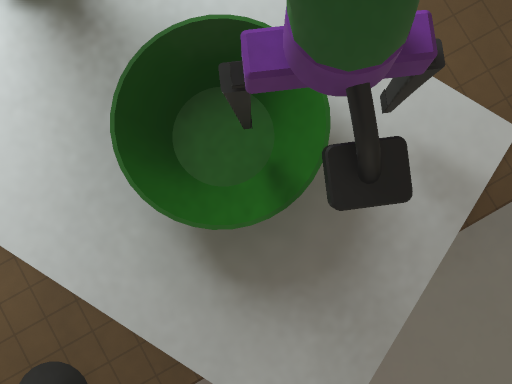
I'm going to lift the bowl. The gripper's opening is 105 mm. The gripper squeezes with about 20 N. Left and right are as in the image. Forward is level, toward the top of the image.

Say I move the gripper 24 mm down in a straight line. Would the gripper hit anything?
No.
